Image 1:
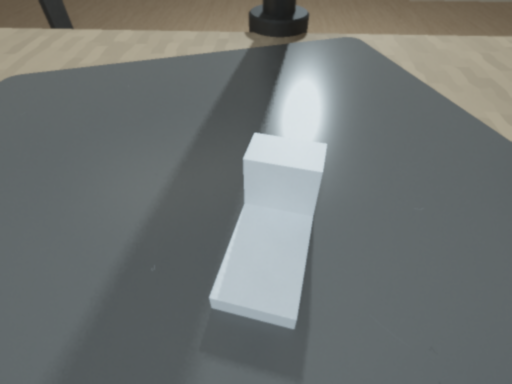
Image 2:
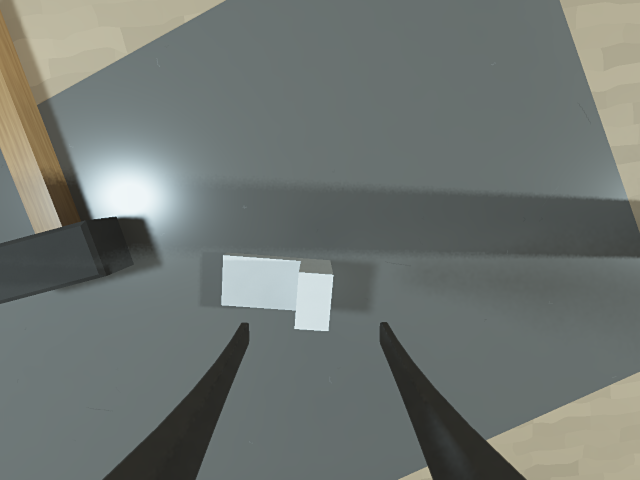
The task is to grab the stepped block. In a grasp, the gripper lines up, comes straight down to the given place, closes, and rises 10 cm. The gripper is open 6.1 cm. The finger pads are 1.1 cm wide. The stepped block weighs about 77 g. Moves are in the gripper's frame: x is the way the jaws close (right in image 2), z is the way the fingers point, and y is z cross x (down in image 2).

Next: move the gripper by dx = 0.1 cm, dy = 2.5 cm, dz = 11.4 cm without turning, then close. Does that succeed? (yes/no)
yes

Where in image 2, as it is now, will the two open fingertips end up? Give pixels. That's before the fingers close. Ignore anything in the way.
(279, 300) and (352, 300)

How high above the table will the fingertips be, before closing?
1.8 cm

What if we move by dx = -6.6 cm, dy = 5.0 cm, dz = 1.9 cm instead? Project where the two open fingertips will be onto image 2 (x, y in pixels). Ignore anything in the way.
(137, 403) and (250, 402)

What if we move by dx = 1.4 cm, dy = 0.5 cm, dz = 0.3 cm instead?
(279, 339) and (406, 339)

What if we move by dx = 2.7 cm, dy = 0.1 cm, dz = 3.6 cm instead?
(308, 306) and (413, 305)

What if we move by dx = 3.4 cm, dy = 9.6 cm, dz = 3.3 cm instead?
(319, 454) and (417, 453)

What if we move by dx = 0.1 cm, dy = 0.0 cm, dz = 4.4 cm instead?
(265, 299) and (366, 299)

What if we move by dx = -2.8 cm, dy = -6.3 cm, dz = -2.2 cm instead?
(154, 196) and (320, 197)

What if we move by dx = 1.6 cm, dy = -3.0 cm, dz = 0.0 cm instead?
(282, 270) and (416, 270)

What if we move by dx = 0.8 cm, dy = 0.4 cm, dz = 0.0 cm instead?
(267, 339) and (396, 338)
